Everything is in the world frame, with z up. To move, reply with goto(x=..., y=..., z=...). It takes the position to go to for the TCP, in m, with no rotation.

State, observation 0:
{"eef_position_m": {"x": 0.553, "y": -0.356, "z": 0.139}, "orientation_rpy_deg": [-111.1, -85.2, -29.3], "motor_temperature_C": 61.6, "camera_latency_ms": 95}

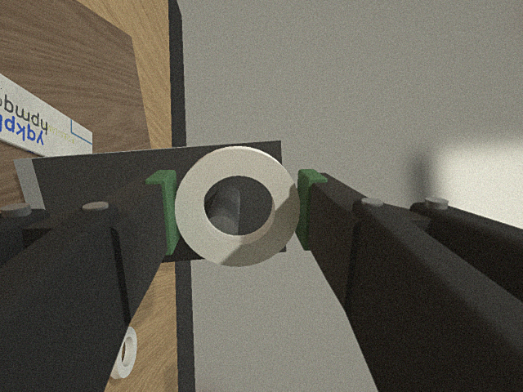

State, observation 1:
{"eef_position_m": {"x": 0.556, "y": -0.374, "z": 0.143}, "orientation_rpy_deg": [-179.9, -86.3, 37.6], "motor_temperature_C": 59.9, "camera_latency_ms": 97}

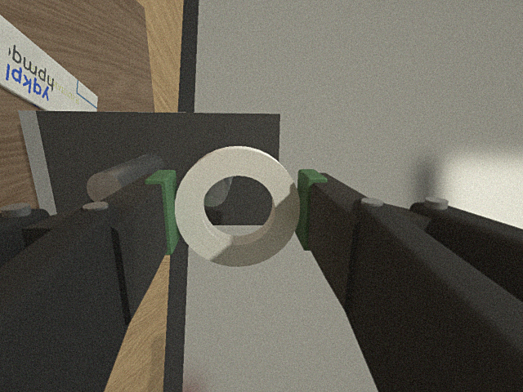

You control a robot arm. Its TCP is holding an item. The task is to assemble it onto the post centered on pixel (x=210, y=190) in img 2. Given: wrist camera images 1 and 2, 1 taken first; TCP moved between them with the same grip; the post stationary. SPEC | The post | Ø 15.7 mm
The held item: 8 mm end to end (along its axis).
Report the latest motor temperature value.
59.9 C

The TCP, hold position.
goto(x=0.556, y=-0.374, z=0.143)
